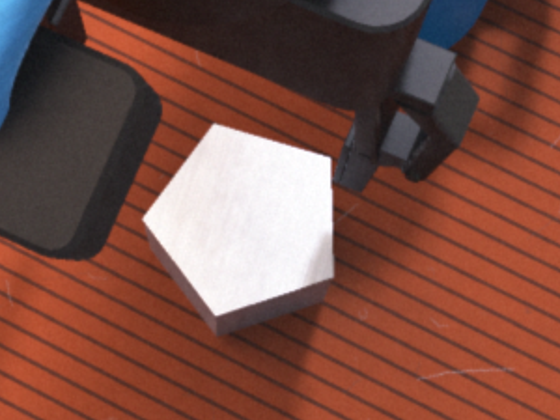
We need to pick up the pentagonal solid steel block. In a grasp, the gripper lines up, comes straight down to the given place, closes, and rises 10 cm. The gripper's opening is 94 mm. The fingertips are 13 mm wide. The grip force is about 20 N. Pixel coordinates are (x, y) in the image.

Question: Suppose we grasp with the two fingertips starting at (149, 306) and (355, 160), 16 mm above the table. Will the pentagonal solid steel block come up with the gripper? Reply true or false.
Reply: true
